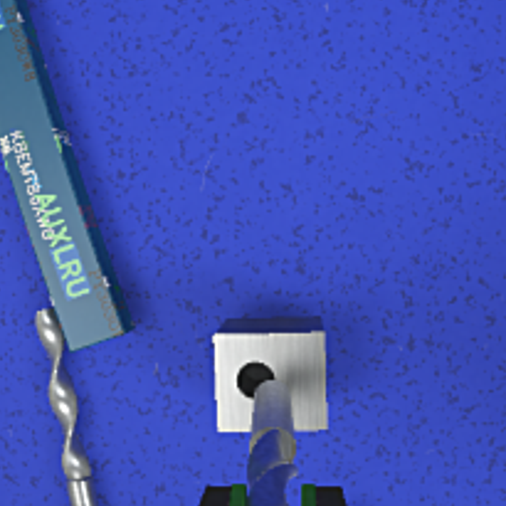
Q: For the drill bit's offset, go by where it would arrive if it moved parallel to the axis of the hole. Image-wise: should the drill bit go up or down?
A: Up

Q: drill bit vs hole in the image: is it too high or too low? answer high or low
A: low

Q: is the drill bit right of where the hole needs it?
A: yes

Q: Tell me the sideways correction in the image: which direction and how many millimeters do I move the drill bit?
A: Left, 5 mm

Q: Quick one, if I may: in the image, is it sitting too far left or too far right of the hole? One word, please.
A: right

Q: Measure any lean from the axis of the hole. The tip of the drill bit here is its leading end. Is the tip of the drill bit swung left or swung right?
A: It's swung left.
